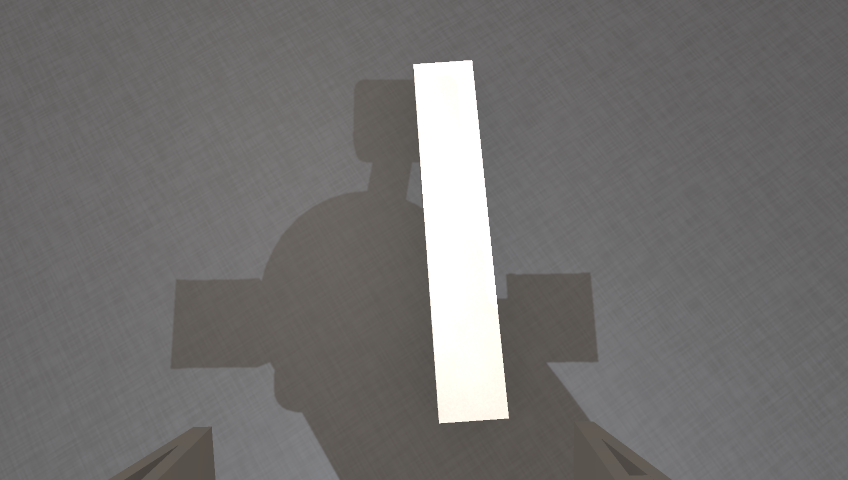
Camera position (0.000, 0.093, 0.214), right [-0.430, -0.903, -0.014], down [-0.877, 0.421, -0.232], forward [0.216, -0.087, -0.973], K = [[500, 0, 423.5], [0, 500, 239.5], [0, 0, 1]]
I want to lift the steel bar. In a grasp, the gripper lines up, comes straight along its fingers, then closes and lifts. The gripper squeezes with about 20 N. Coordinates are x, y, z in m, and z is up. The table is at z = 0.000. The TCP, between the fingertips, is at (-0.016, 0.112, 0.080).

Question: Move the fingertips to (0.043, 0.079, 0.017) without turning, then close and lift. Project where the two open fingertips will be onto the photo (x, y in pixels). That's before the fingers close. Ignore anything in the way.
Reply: (306, 248) and (529, 244)

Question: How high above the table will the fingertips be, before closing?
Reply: 0.017 m

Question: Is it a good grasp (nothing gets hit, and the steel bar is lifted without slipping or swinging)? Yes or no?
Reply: Yes

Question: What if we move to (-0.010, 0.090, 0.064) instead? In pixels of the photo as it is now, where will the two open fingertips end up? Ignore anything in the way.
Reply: (301, 390) and (616, 386)

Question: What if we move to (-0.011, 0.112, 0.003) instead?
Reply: (290, 407) and (514, 403)
